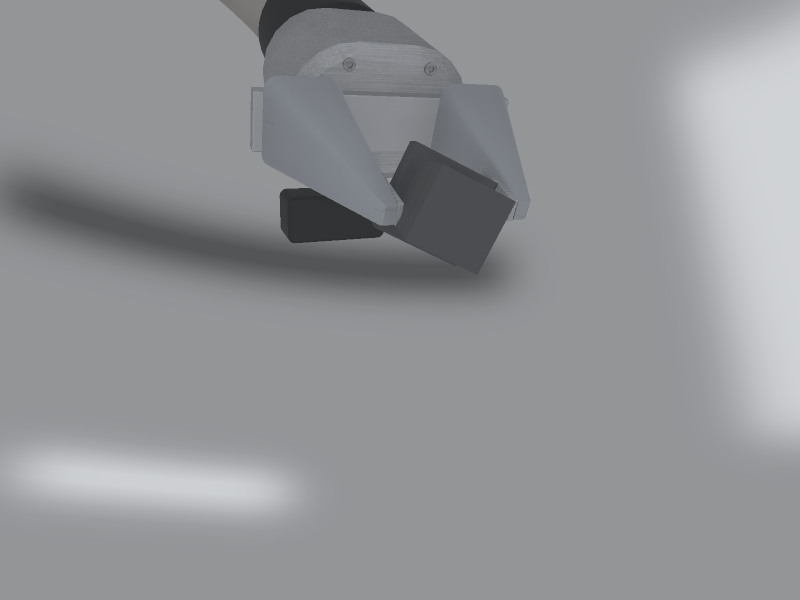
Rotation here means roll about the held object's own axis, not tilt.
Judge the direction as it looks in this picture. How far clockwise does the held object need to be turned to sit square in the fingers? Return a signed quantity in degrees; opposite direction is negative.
-26
